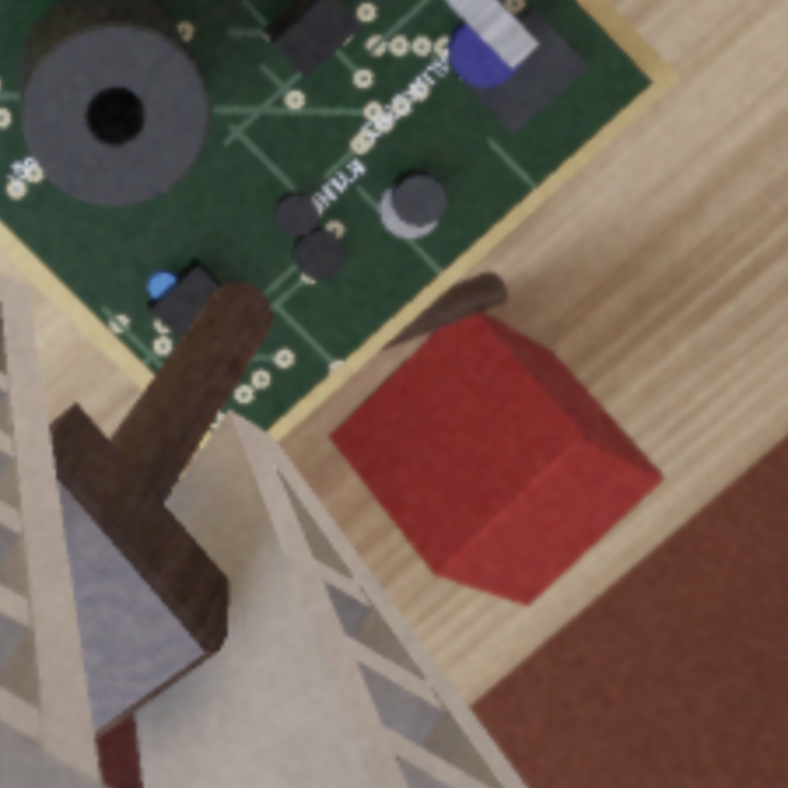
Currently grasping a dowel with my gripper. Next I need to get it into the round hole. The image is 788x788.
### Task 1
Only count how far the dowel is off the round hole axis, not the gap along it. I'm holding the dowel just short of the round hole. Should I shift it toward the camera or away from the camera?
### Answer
I should shift it toward the camera.
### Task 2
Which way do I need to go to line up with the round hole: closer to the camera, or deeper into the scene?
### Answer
Closer to the camera.
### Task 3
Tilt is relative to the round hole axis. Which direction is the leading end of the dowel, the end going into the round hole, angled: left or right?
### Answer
right
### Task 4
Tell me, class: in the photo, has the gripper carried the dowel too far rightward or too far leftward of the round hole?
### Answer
It has carried it too far rightward.
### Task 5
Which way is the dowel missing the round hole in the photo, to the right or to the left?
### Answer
It's missing it to the right.
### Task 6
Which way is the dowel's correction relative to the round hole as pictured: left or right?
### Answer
Left
